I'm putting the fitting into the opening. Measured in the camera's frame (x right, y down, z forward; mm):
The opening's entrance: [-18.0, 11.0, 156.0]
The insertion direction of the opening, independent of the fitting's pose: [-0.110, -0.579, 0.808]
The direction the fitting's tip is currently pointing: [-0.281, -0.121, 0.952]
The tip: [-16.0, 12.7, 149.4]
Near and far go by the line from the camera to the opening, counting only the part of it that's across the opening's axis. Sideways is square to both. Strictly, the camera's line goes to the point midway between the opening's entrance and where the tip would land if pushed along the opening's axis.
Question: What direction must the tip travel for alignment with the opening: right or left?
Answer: Left
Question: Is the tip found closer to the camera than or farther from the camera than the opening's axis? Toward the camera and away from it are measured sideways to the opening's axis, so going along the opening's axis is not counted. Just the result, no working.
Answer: Closer
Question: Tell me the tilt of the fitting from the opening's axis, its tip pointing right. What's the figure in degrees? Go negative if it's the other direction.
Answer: -10
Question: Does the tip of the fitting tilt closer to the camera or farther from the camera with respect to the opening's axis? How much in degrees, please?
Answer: 28° farther
